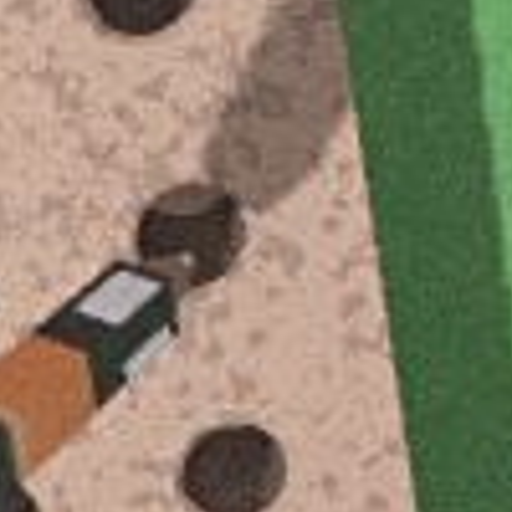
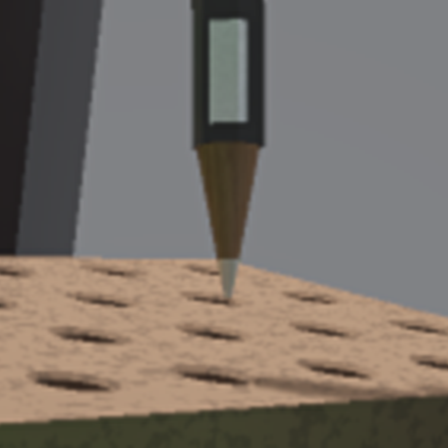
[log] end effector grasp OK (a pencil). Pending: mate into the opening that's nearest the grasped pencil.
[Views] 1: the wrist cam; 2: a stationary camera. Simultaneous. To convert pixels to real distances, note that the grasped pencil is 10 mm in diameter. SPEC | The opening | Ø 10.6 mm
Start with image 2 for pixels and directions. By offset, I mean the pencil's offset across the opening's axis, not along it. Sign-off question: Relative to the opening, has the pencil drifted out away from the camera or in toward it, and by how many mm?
Out away from the camera, 1 mm
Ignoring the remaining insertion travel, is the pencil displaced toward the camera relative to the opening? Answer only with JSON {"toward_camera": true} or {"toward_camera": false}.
{"toward_camera": false}
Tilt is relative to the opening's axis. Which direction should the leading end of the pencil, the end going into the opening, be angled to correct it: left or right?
left
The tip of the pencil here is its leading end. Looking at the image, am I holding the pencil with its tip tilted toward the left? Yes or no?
No
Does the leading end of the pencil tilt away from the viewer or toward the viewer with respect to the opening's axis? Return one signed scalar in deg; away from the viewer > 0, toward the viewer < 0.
-15
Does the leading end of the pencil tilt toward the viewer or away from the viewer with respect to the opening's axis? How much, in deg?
toward, 15°
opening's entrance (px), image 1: [190, 238]
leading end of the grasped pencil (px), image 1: [187, 258]
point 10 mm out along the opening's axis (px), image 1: [193, 266]
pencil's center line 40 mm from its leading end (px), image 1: [57, 376]
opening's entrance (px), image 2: [215, 374]
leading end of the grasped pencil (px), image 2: [228, 298]
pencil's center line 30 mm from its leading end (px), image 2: [227, 71]
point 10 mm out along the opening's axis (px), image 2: [225, 300]
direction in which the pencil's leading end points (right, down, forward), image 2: [0.00, 1.00, 0.03]
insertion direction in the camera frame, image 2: [-0.13, 0.95, 0.28]
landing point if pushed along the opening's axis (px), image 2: [217, 373]
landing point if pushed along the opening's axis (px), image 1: [185, 230]
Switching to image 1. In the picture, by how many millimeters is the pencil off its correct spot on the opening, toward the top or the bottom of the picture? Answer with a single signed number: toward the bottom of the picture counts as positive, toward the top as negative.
-1 mm
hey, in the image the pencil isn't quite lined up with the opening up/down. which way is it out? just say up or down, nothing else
up
